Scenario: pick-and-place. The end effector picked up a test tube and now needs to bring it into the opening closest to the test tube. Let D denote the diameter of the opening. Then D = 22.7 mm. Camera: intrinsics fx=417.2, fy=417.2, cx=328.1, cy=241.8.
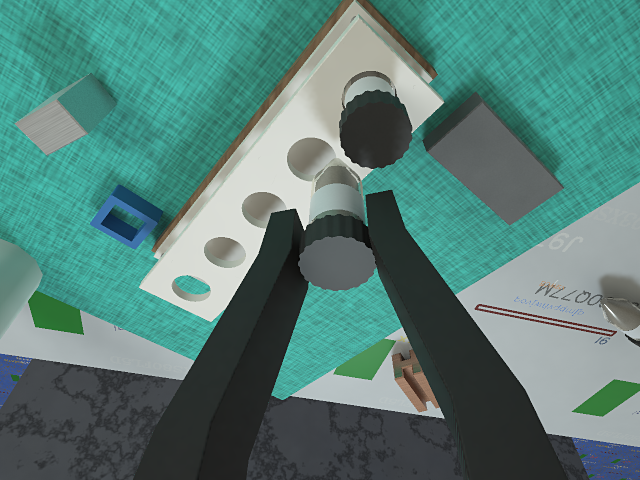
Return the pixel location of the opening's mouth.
(311, 160)

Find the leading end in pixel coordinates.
(336, 163)

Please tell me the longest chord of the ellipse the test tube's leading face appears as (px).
12 px

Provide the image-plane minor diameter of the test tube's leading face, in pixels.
10 px

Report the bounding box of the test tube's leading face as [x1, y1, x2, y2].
[330, 157, 342, 168]

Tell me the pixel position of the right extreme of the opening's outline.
(336, 161)

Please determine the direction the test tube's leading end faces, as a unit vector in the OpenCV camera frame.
[0.01, -0.68, 0.74]

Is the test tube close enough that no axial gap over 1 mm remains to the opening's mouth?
No

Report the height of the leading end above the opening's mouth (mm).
9.6 mm

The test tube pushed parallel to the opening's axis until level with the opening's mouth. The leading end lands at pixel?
(336, 152)

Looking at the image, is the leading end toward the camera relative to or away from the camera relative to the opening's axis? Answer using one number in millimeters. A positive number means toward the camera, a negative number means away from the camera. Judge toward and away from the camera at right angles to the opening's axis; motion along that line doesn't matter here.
4.5

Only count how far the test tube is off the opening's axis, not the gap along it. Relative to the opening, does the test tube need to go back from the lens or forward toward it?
Back from the lens, 4.5 mm.

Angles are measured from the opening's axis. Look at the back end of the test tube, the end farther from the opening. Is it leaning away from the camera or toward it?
Away

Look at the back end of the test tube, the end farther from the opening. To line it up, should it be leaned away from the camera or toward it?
Toward it

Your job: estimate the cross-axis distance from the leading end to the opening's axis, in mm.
12.0 mm
